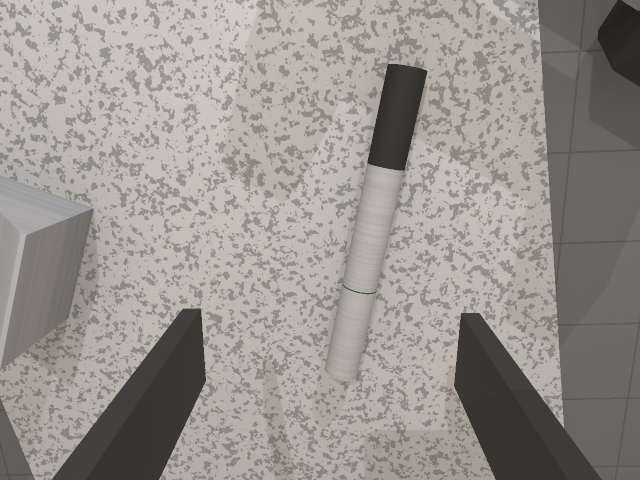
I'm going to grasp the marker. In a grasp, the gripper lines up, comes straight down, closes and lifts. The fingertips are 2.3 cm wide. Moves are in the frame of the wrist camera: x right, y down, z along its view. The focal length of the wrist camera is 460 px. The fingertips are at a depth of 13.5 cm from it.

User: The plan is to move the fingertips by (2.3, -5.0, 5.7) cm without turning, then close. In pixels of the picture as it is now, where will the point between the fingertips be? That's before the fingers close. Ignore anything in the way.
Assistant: (382, 193)

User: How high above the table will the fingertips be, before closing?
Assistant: 1.5 cm

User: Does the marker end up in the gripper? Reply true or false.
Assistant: false
